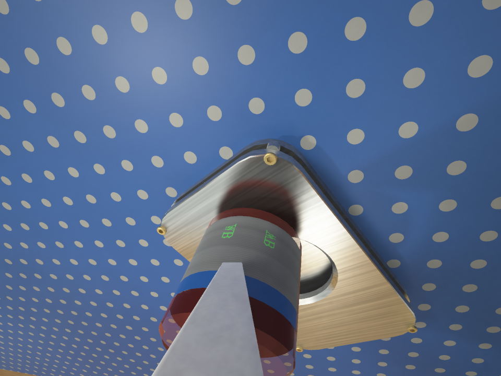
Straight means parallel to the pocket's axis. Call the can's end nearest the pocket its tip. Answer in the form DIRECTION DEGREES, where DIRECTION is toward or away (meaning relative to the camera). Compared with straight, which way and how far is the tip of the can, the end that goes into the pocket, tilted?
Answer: toward 2
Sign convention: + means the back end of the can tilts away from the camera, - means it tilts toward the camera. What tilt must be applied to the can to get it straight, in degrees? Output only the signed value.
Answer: -2
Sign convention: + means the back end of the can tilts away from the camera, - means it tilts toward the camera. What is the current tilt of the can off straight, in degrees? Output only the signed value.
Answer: +2
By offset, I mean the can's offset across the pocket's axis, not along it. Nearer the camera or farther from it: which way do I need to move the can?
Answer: Farther from it.
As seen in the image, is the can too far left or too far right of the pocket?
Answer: Too far left
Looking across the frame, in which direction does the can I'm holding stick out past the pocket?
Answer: To the left.
